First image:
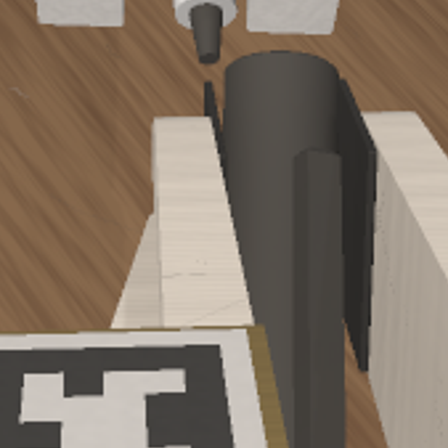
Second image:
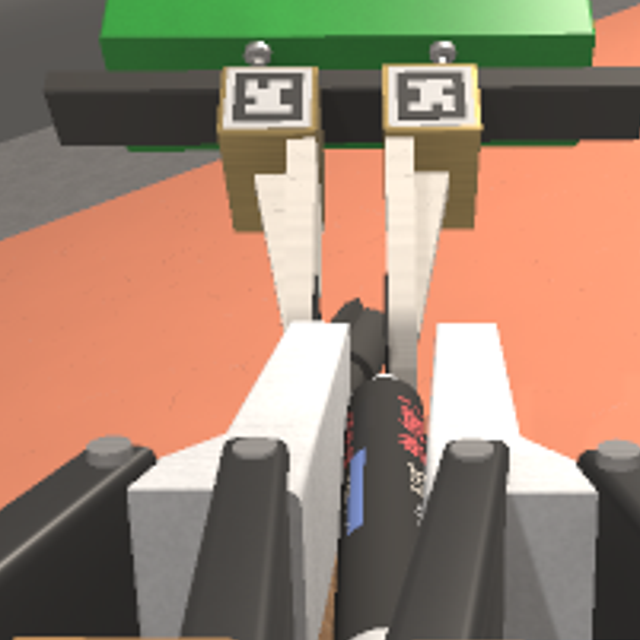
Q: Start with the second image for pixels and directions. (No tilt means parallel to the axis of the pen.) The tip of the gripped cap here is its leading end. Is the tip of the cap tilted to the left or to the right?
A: The tip is tilted to the left.

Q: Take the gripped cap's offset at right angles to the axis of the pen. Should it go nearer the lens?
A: Yes

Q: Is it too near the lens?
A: No

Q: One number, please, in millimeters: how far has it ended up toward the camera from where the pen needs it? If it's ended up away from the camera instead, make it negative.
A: -0.9 mm

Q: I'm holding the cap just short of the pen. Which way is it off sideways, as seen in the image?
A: Left.

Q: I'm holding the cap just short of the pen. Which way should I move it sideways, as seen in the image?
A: Right.

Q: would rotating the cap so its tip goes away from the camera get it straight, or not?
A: yes

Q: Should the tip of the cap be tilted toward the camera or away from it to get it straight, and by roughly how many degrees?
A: Away from the camera, 11°

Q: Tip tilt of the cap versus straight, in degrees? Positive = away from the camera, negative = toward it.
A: -11°
